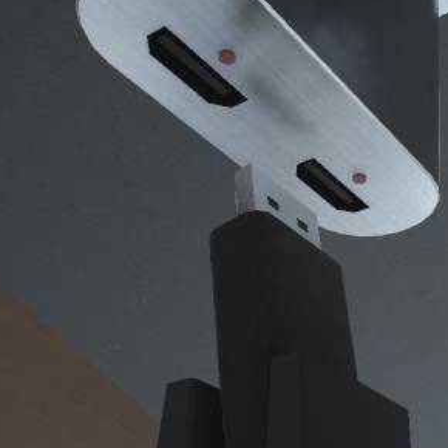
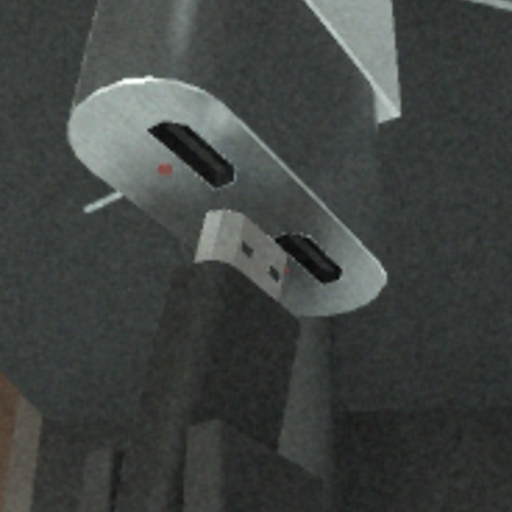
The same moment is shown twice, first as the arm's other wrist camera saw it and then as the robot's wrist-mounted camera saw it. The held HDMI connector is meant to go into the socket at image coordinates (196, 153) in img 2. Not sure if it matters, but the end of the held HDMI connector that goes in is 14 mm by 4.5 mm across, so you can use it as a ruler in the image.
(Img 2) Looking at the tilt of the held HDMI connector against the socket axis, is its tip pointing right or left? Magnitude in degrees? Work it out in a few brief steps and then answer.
Tip at (253, 236)
20 mm back along its center line: (221, 378)
If it were straight, that would be at (246, 374)
The difference has a component of 24.6 px left
At about 8.36 px/mm, that's 24.6 / 8.36 = 2.9 mm
Its rear end leans asin(2.9 / 20) = 8° that way, so its tip points right
Final answer: 8° right

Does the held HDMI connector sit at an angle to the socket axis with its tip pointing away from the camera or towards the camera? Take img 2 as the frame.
towards

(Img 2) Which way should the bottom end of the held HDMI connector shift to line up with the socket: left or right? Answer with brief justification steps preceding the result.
Tip at (253, 236), socket at (196, 153)
Gap along the axis ≈ 7.0 mm
Pushed straight in, it lands at (255, 194)
Its miss has a component of 61.3 px right
Scale that way ≈ 7.73 px/mm
Offset = 61.3 / 7.73 = 7.9 mm
Final answer: left

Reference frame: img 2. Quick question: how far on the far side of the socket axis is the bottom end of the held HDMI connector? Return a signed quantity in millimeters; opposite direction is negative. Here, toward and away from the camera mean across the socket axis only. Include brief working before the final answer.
Img 2: tip at (253, 236), socket at (196, 153)
Img 1: tip at (271, 196), socket at (329, 188)
Let g be the gap along the axis, d the offset away from img 2's camera, and s the offset to the right in img 2
s ≈ 7.9 mm
In img 2 it looks 10.0 mm out along the axis: 0.76 g + 0.65 d - 0.03 s = 10.0
In img 1 it looks 1.4 mm out along the axis: 0.83 g - 0.56 d - 0.02 s = 1.4
Solving: g = 7.0 mm, d = 7.6 mm
Final answer: +7.6

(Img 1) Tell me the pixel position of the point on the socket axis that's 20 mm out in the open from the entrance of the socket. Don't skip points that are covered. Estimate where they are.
(324, 313)

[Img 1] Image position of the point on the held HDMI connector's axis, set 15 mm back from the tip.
(282, 291)

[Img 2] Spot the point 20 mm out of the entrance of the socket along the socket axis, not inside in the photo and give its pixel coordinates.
(184, 286)

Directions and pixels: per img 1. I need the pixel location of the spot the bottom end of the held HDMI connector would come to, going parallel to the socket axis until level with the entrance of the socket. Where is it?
(274, 151)

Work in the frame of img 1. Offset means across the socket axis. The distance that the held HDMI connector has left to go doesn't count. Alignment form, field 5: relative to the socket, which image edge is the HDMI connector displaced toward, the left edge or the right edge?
Left edge

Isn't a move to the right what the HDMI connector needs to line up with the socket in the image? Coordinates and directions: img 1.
Yes
